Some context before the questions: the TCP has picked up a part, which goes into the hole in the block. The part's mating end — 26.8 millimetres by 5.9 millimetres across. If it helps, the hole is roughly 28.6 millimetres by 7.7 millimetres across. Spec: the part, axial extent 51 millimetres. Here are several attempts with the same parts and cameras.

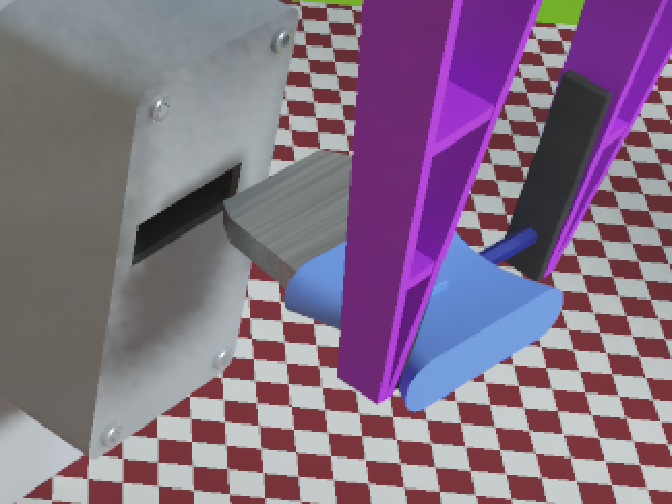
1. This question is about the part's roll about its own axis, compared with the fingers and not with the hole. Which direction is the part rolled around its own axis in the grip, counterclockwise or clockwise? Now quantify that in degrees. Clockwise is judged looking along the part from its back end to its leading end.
Counterclockwise, 10 deg

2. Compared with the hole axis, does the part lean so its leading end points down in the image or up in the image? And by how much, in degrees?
Up, 7 deg

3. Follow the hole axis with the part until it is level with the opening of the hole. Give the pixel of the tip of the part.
(203, 147)

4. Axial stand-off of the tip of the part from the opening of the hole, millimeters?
15.4 mm

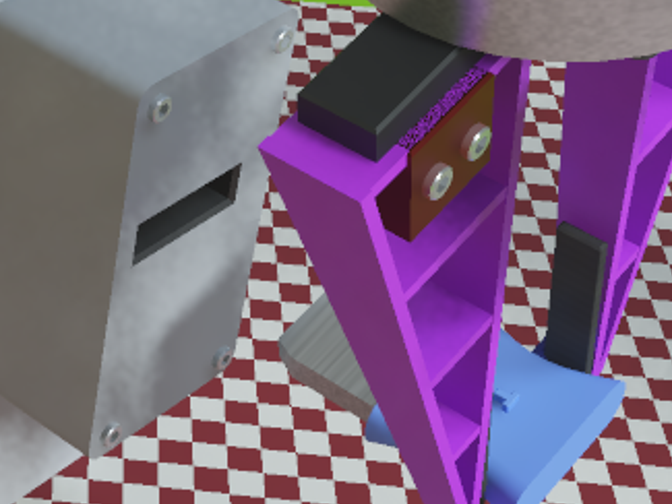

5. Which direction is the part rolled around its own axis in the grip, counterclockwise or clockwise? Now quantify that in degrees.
Clockwise, 2 deg

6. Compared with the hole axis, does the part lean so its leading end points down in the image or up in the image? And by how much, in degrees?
0 deg

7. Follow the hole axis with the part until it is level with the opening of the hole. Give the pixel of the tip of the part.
(200, 239)

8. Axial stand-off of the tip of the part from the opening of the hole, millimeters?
27.0 mm

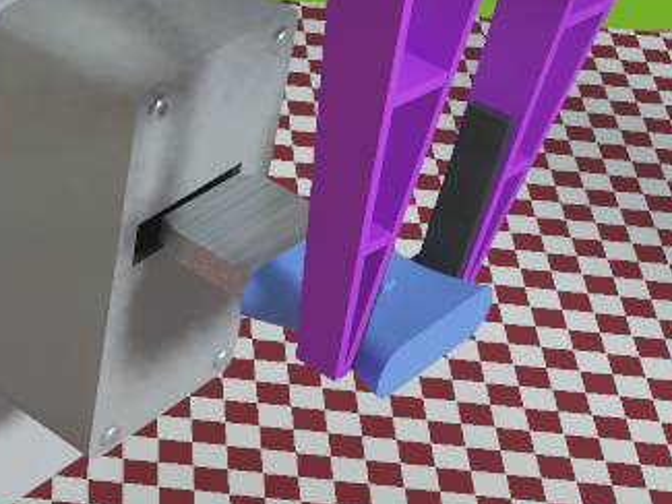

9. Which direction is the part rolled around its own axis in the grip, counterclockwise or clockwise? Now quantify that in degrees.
Counterclockwise, 6 deg

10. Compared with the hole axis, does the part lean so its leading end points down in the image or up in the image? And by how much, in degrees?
0 deg

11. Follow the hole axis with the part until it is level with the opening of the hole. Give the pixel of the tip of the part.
(190, 199)

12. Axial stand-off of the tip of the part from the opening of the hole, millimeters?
2.3 mm

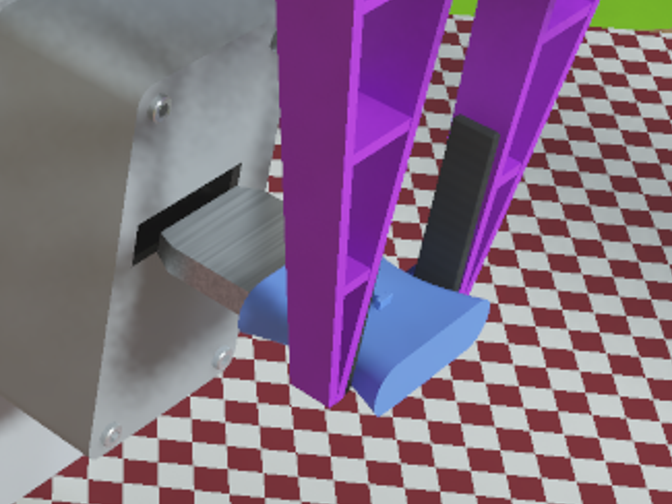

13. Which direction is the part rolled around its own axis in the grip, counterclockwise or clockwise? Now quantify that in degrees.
0 deg

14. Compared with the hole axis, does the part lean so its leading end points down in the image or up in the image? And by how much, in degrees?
0 deg

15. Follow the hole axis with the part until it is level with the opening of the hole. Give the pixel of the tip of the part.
(187, 213)

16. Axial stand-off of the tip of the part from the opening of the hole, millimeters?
2.3 mm

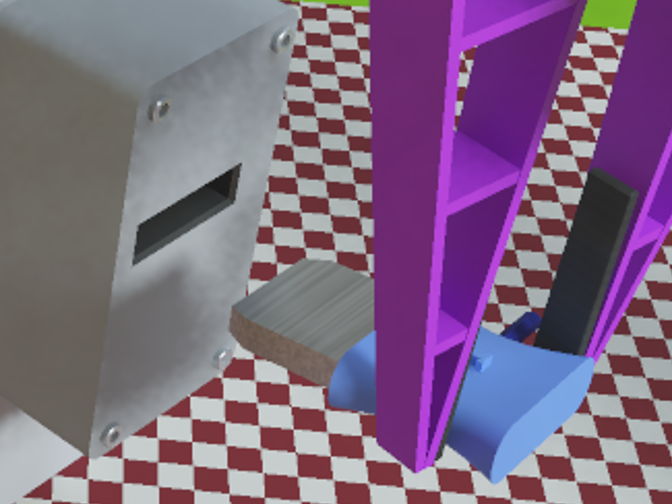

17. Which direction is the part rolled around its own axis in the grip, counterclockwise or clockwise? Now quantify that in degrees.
Clockwise, 4 deg

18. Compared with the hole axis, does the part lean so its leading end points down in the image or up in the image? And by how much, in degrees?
Down, 6 deg

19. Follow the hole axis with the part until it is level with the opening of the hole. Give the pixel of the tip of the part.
(142, 220)

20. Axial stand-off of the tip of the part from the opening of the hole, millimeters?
27.8 mm

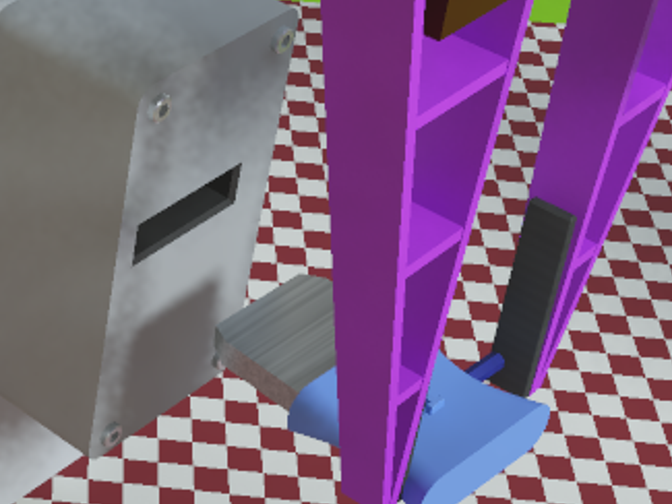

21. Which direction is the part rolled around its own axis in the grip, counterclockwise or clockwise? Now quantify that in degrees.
Counterclockwise, 5 deg

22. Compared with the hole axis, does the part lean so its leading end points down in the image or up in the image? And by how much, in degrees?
Up, 3 deg

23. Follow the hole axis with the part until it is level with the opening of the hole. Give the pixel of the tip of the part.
(179, 262)

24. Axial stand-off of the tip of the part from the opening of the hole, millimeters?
18.3 mm

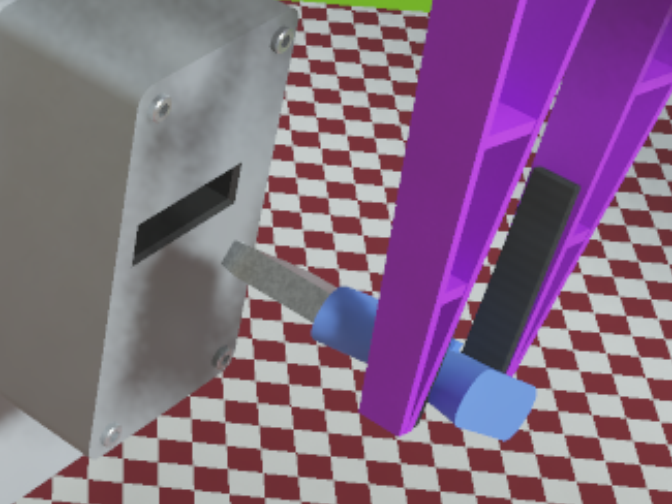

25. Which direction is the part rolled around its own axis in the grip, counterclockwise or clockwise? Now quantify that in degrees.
Clockwise, 25 deg

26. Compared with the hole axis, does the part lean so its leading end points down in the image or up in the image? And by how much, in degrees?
0 deg

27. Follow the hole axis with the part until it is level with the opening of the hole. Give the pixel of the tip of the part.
(185, 222)

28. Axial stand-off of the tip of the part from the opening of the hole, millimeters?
15.6 mm

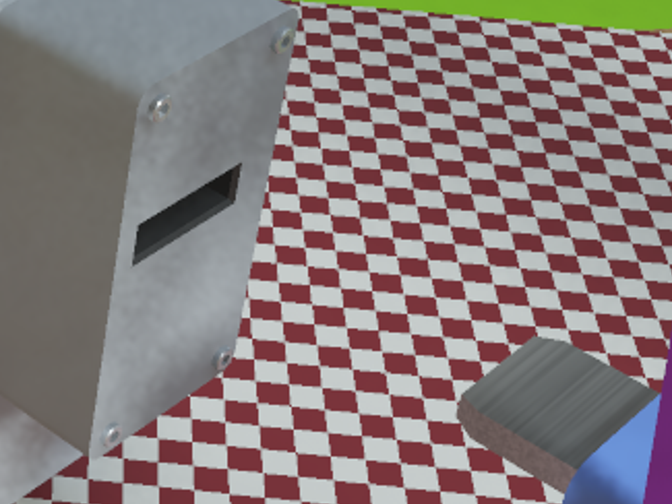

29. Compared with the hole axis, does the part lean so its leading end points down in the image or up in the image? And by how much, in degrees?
0 deg

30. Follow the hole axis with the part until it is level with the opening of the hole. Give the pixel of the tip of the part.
(193, 201)

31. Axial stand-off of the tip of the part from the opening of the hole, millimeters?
64.4 mm
